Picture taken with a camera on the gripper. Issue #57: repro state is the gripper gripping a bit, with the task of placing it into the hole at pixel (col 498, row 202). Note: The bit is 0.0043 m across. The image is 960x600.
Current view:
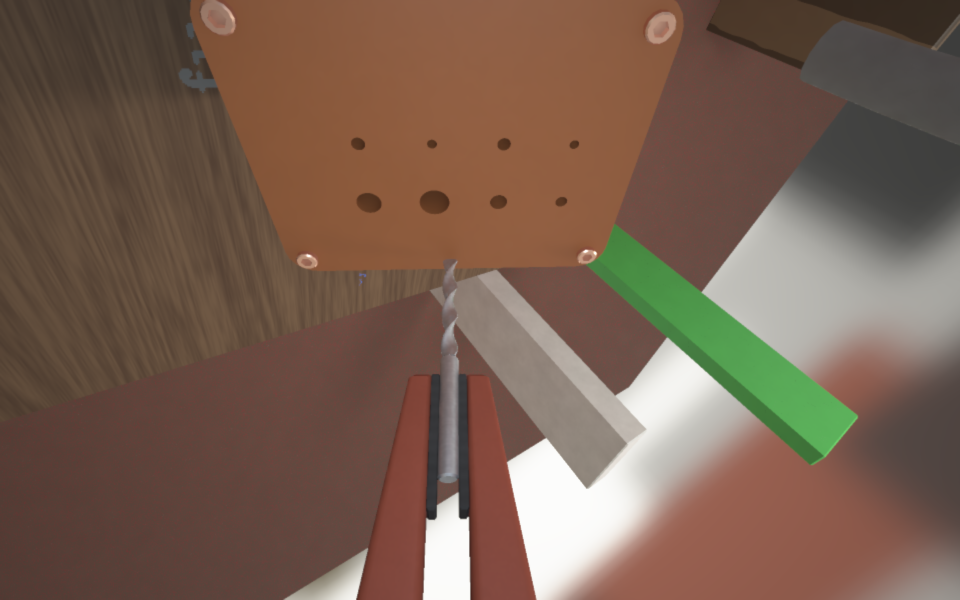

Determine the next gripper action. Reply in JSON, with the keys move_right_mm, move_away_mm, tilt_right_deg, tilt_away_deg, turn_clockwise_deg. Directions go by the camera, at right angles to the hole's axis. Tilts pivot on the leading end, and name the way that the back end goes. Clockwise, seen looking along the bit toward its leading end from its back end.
{"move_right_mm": 14.7, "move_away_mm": -18.6, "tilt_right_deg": 1, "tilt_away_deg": 4, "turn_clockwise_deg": 0}
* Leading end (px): (450, 261)
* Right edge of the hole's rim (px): (507, 201)
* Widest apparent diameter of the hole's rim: 17 px
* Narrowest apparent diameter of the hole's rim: 14 px
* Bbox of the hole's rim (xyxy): [490, 195, 507, 208]
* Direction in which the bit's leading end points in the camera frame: [-0.04, -0.73, 0.69]
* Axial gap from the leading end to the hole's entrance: 1.8 mm
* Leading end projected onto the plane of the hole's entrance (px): (450, 256)
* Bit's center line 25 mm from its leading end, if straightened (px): (452, 330)
